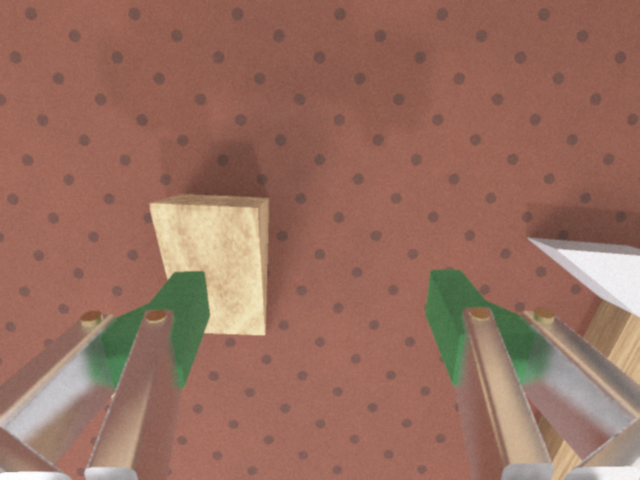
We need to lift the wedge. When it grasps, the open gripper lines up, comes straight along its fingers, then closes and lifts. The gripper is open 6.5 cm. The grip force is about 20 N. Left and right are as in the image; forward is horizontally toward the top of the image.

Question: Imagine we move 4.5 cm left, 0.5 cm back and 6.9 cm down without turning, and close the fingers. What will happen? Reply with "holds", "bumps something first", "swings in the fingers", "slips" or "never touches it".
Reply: holds
